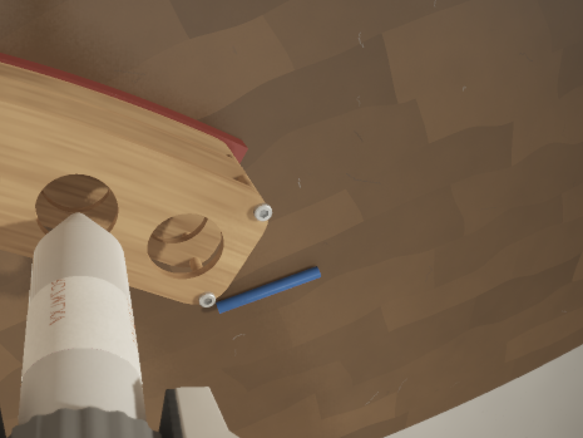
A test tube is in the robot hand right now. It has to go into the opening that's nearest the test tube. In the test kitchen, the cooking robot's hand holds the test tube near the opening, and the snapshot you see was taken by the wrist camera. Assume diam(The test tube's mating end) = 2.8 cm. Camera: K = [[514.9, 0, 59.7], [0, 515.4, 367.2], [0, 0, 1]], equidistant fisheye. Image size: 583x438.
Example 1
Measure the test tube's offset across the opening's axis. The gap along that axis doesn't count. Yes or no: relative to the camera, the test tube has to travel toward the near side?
Yes

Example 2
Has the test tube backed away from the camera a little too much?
Yes

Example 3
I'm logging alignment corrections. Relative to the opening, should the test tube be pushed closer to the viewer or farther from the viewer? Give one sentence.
It should be pushed closer to the viewer.
